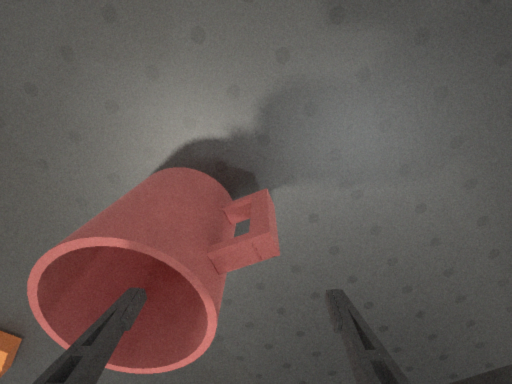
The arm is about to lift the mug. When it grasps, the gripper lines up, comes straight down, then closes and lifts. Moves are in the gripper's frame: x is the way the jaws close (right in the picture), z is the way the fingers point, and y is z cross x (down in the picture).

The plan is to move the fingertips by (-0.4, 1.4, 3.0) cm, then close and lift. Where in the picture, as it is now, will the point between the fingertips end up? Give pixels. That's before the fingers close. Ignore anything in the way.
(233, 269)

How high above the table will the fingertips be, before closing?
4.6 cm

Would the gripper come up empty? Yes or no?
No

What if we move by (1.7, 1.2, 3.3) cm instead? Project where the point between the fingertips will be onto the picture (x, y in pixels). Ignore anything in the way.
(274, 263)

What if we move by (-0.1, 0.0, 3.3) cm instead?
(239, 243)

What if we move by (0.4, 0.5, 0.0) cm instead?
(245, 303)

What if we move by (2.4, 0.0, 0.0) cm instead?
(297, 294)

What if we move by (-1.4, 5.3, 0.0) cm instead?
(210, 377)

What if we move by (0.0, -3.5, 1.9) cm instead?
(236, 191)

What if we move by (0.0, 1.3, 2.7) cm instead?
(241, 272)
